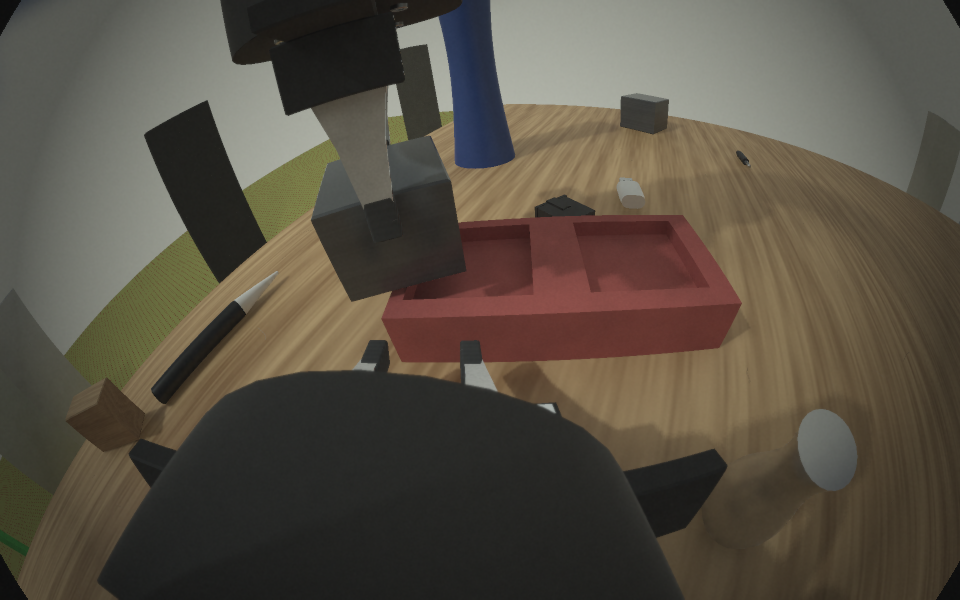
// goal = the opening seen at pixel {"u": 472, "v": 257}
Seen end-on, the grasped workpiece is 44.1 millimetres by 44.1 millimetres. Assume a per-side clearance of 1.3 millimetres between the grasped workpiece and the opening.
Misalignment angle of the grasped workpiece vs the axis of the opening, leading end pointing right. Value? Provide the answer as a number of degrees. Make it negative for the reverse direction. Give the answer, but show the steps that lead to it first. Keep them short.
Leading end at (403,251)
10 mm back along its center line: (396,232)
If it were straight, that would be at (396,231)
The difference has a component of 0.1 px right
At about 2.51 px/mm, that's 0.1 / 2.51 = 0.0 mm
Its rear end leans asin(0.0 / 10) = 0° that way
Final answer: 0

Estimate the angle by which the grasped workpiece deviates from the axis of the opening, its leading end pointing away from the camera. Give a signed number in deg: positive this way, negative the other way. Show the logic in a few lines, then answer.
Leading end at (403,251)
10 mm back along its center line: (396,232)
If it were straight, that would be at (396,231)
The difference has a component of 1.2 px closer to the camera
At about 1.2 px/mm, that's 1.2 / 1.2 = 1.0 mm
Its rear end leans asin(1.0 / 10) = 6° that way, so its leading end points farther from the camera
Final answer: 6

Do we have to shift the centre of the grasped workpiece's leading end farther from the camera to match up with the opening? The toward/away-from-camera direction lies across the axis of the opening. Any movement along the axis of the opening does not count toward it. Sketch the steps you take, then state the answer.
Leading end at (403,251), opening at (472,257)
Gap along the axis ≈ 4.4 mm
Pushed straight in, it lands at (405,260)
Its miss has a component of 13.9 px farther from the camera
Scale that way ≈ 1.37 px/mm
Offset = 13.9 / 1.37 = 10.1 mm
Final answer: No

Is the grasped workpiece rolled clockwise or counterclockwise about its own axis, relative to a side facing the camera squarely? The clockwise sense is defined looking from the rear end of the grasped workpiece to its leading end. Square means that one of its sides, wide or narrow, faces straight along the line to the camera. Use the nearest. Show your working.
Across its leading end, its midline runs from (354,265) to (452,238)
Square to the camera, that would run from (354,268) to (451,235)
So it's rolled about 6° clockwise
Final answer: Clockwise

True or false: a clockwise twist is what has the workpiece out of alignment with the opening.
False

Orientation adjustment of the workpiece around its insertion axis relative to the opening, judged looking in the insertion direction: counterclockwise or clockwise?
clockwise

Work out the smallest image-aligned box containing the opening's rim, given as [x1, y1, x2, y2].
[402, 224, 533, 300]

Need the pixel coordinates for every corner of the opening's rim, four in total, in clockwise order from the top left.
(427,231), (529,224), (533,294), (402,300)

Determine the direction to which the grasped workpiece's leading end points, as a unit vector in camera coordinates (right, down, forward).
[0.10, 0.68, 0.73]

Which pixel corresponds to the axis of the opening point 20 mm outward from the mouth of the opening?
(464,213)
